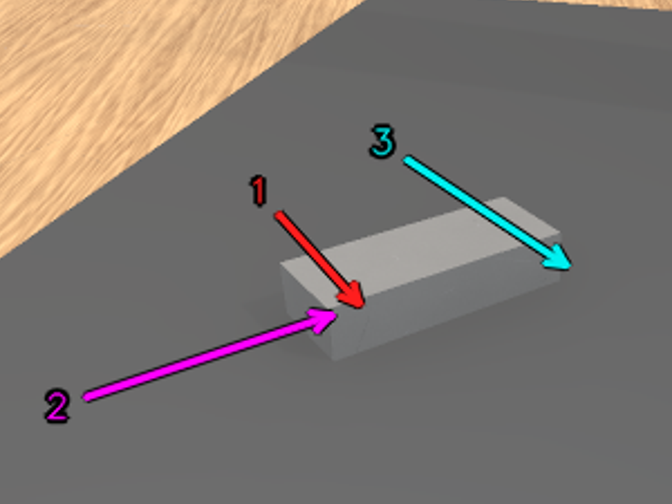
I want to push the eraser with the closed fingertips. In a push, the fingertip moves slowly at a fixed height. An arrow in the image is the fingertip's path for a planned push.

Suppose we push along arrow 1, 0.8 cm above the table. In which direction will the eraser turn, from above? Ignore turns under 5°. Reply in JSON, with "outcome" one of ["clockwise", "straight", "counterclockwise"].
{"outcome": "counterclockwise"}
